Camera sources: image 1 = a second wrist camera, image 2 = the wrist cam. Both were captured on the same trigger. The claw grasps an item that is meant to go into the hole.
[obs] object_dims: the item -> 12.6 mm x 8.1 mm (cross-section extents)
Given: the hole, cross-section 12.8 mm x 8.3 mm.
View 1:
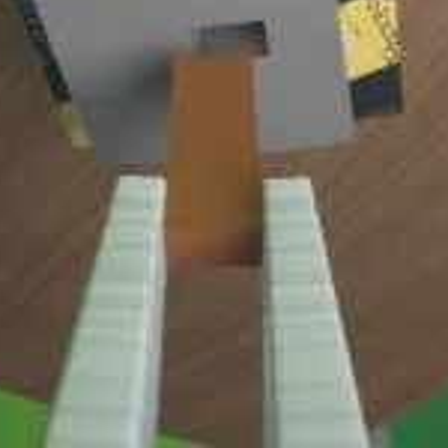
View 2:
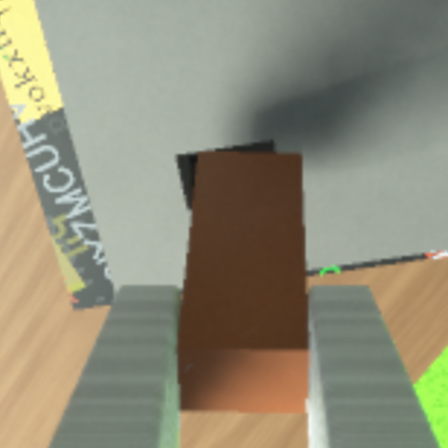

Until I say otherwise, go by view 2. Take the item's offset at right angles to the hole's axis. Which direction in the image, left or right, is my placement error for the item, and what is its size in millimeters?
Right, 2.5 mm

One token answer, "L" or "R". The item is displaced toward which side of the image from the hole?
R

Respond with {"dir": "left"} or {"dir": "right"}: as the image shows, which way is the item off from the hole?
{"dir": "right"}

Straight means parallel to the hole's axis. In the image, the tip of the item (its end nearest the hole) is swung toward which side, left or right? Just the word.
right

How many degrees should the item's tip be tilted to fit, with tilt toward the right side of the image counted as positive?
-2°

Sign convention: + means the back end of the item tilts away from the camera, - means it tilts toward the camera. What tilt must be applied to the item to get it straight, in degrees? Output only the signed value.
-4

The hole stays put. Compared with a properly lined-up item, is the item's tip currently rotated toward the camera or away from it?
The tip is rotated 4° toward the camera.

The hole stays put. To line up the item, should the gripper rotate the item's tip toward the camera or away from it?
Rotate the tip 4° away from the camera.

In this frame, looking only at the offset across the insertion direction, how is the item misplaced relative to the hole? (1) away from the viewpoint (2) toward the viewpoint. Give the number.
2

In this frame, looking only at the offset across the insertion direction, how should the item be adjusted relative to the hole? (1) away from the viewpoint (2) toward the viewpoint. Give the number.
1

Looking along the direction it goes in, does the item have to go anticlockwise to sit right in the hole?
Yes
